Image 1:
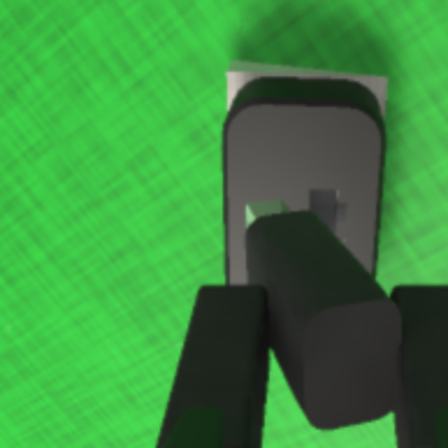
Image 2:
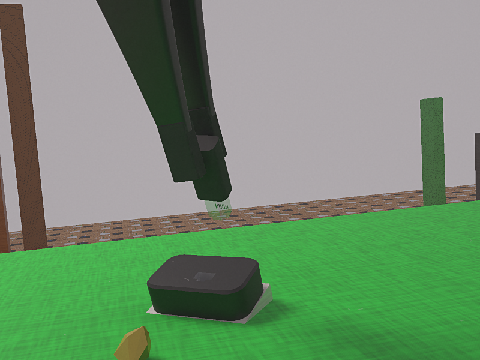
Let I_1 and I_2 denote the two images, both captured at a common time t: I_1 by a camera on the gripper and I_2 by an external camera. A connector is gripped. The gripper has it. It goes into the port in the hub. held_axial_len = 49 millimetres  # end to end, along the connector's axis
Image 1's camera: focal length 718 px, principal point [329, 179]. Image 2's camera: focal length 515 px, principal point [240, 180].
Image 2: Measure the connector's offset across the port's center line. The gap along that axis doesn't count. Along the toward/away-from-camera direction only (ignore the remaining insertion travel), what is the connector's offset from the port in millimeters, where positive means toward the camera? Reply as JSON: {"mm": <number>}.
{"mm": -2.7}
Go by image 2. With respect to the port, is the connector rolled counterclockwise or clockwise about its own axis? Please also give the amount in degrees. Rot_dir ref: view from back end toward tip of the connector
Counterclockwise, 2°
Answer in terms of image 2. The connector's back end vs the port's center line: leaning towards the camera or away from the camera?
Towards
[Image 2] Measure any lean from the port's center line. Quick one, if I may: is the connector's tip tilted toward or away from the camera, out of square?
Away
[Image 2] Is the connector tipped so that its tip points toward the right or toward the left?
Its tip points toward the right.
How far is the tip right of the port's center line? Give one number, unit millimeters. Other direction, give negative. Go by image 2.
16.5
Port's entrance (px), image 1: [323, 212]
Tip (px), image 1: [264, 230]
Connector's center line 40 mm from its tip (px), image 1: [332, 333]
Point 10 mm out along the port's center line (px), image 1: [322, 232]
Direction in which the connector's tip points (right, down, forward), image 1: [-0.31, -0.28, 0.91]
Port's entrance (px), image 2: [204, 276]
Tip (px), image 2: [220, 213]
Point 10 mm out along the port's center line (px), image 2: [200, 260]
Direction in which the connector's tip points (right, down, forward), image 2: [0.18, 0.76, 0.62]
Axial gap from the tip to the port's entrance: 34.2 mm
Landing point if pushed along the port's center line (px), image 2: [232, 267]
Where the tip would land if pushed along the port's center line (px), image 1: [276, 160]
